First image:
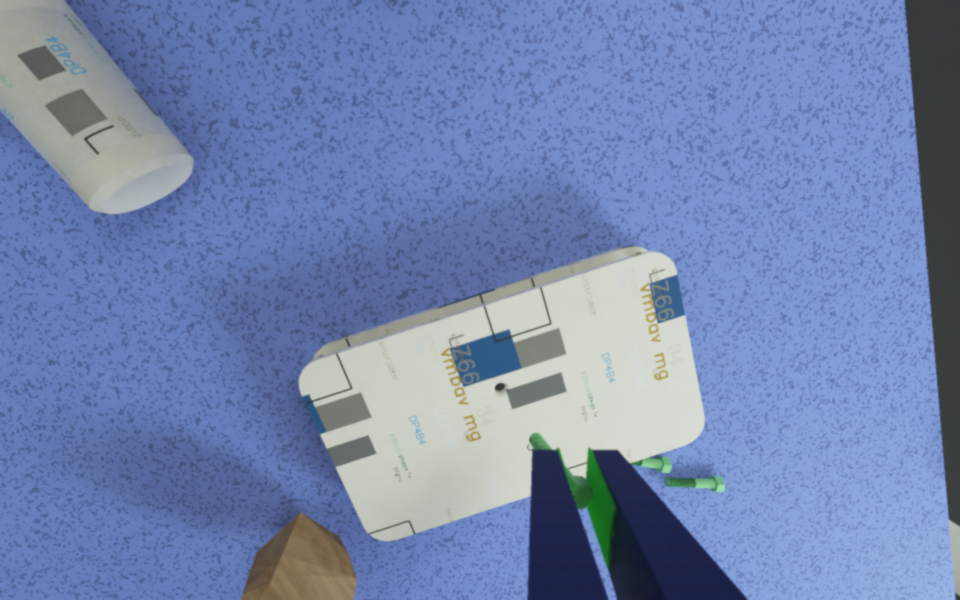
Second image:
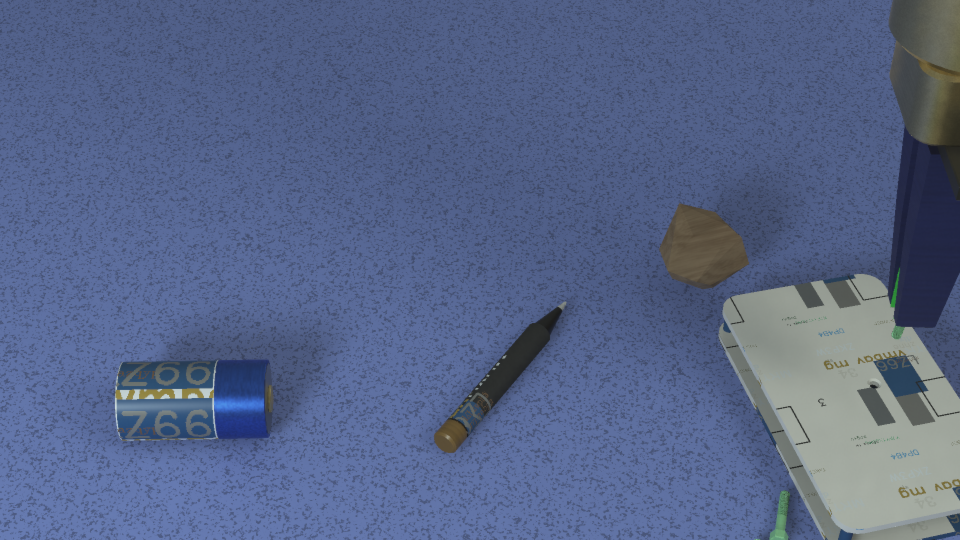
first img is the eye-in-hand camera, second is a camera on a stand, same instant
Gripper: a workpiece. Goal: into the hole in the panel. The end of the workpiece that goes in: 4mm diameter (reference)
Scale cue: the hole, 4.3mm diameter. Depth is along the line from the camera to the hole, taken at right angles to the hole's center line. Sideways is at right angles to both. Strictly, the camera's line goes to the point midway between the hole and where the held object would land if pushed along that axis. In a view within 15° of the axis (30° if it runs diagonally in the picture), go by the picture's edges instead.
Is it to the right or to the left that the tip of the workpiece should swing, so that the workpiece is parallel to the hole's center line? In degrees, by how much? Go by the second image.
4° right
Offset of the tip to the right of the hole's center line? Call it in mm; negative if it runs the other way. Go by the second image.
3.1
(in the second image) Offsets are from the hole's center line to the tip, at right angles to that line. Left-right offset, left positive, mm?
-3.1 mm
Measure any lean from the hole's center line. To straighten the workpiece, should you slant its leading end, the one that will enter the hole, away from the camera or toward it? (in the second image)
toward
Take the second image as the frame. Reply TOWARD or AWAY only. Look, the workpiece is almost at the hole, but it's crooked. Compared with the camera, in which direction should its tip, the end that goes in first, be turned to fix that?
TOWARD
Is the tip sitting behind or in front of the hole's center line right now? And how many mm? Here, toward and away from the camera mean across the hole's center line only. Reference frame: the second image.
4.3 mm in front
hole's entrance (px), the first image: [500, 389]
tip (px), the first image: [535, 438]
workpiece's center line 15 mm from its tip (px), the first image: [559, 470]
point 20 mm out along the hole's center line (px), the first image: [509, 418]
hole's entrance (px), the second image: [874, 383]
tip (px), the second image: [896, 335]
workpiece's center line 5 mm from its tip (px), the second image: [898, 328]
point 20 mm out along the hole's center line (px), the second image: [883, 350]
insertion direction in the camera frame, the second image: [-0.01, 0.74, 0.68]
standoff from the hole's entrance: 34.2 mm
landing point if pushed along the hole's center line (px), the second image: [879, 392]
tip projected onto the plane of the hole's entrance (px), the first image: [514, 384]
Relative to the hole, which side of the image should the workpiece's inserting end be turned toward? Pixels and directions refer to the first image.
Right
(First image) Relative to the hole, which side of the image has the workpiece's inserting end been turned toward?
Left
